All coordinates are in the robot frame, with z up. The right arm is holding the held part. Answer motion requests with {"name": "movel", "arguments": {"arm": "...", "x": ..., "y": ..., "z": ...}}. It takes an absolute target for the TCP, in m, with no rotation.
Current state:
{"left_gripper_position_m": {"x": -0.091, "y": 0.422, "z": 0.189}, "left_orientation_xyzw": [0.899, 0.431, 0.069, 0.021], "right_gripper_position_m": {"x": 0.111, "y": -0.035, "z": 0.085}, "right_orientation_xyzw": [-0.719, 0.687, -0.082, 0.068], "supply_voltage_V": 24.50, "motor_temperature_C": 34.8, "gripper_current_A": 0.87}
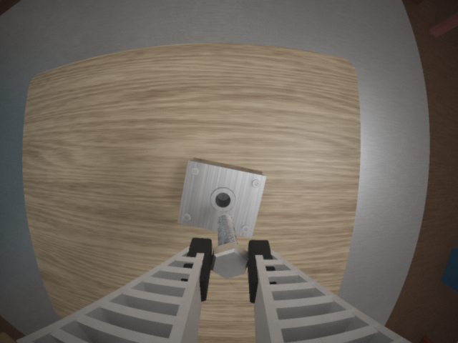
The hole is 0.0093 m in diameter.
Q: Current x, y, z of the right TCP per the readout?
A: {"x": 0.111, "y": -0.035, "z": 0.085}

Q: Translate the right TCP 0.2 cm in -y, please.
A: {"name": "movel", "arguments": {"arm": "right", "x": 0.111, "y": -0.037, "z": 0.085}}
